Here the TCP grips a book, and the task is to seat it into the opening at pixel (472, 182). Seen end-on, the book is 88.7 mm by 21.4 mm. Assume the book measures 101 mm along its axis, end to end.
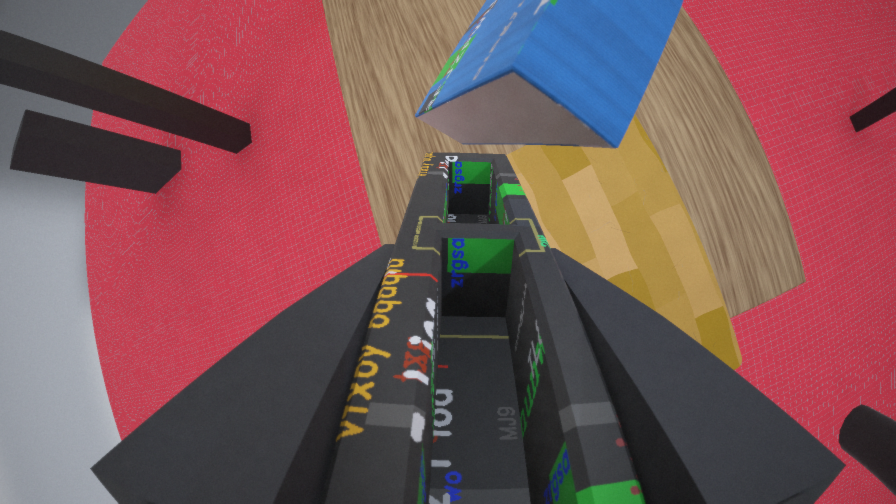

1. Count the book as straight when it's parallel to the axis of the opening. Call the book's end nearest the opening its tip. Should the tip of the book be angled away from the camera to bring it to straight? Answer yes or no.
yes
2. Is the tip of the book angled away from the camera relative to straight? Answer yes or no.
no
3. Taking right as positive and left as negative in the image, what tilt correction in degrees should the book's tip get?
27°
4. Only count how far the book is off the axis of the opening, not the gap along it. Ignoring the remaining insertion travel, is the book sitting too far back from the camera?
No.
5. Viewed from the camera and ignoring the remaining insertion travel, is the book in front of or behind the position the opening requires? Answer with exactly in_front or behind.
in_front
